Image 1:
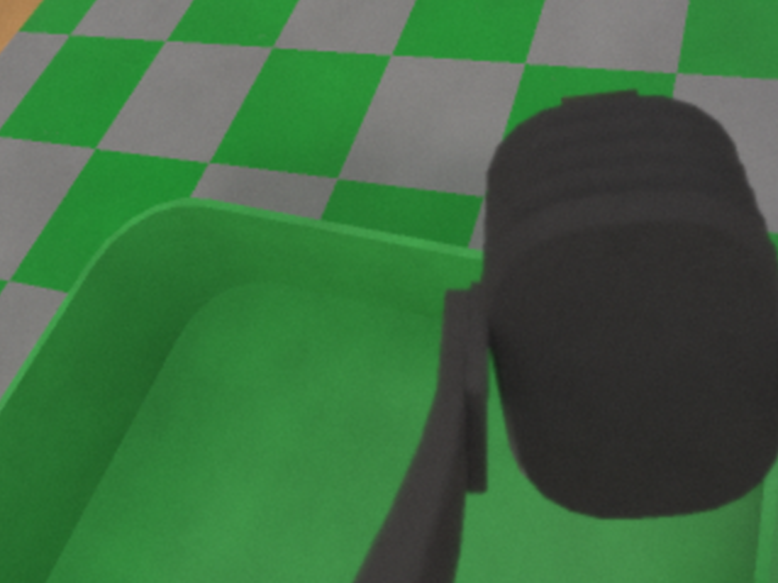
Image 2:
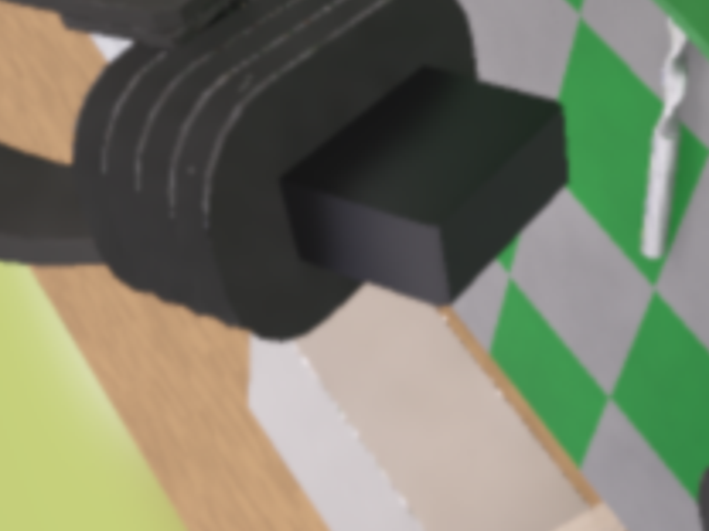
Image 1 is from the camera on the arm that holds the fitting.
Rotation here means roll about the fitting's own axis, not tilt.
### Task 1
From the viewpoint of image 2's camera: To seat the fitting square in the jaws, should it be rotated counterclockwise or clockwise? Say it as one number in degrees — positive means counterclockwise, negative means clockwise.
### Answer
8

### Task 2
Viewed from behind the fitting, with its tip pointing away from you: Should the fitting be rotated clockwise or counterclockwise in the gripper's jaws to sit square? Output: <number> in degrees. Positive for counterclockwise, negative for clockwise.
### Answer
-8

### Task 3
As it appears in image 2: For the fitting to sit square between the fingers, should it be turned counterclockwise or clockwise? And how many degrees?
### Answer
counterclockwise, 8°

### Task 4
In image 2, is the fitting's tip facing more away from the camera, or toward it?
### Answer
toward
